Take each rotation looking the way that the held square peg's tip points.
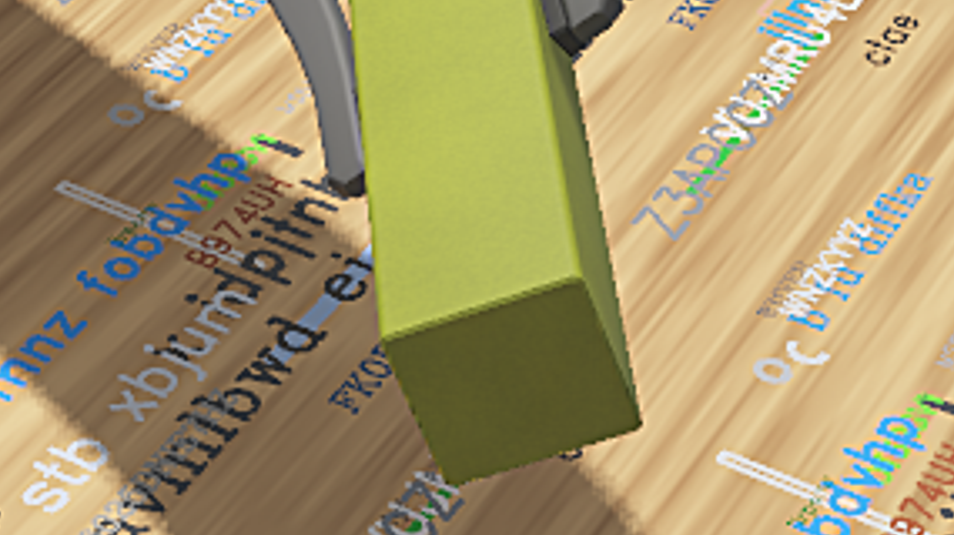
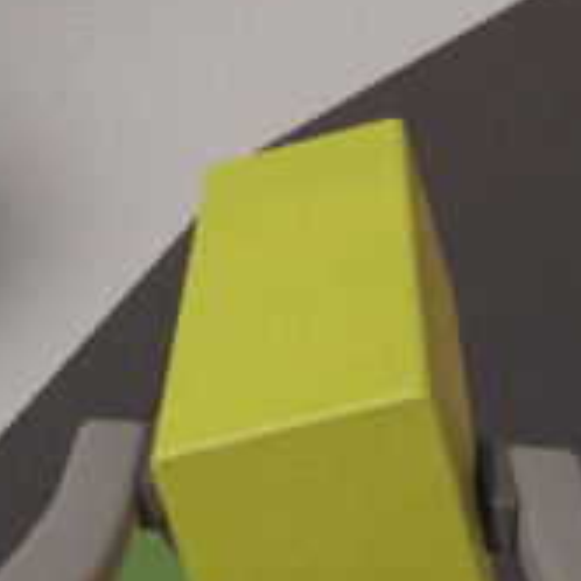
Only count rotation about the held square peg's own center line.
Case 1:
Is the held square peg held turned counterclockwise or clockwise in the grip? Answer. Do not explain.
counterclockwise

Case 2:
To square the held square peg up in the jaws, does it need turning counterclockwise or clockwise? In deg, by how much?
clockwise, 19 degrees
